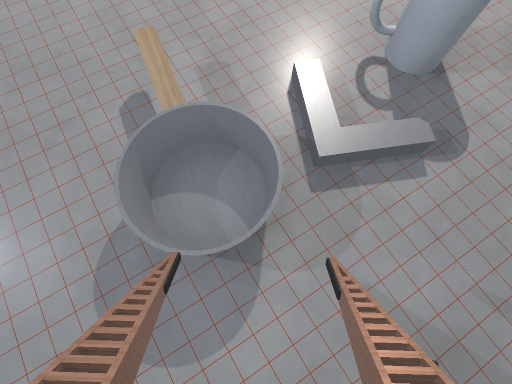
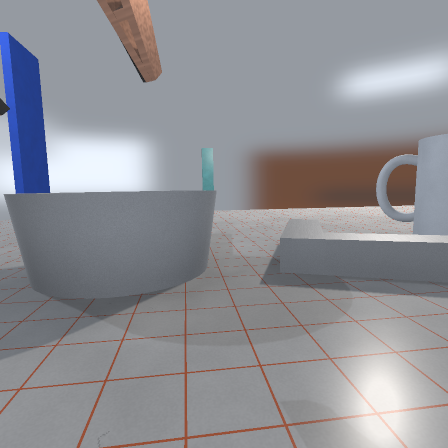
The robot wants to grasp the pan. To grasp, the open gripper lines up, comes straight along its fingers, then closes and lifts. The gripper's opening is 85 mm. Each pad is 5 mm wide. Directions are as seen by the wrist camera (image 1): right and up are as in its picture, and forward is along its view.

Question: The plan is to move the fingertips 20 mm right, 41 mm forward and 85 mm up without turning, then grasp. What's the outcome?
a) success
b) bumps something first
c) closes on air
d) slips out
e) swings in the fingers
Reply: c
